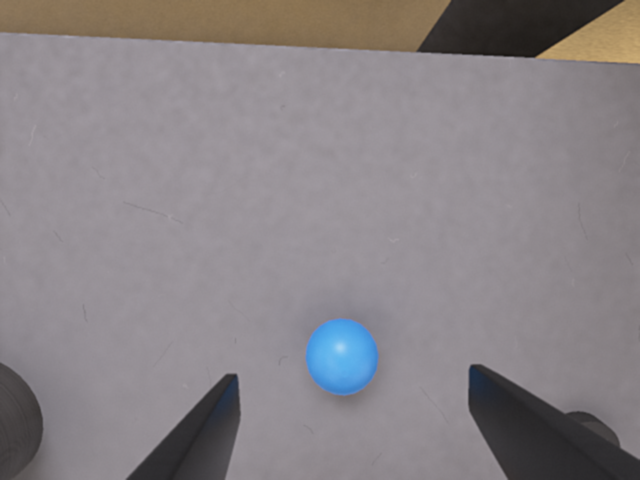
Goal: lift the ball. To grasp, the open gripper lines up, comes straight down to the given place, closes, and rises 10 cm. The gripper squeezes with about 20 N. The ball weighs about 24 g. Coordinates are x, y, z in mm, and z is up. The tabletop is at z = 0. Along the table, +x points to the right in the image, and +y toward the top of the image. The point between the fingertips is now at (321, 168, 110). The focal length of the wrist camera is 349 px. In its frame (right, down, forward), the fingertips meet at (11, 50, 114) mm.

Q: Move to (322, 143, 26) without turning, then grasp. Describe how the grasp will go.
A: It's held firmly, and lifts cleanly.

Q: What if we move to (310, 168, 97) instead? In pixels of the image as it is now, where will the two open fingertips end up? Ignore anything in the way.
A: (216, 375) and (422, 367)

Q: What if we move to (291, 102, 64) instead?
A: (202, 470) and (358, 464)

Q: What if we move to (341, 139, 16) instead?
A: (308, 353) and (431, 348)

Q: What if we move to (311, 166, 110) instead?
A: (208, 401) and (437, 392)

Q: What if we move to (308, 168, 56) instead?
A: (237, 332) and (392, 326)

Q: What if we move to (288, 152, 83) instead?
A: (174, 396) and (358, 389)

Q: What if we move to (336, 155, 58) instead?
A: (294, 359) and (449, 353)
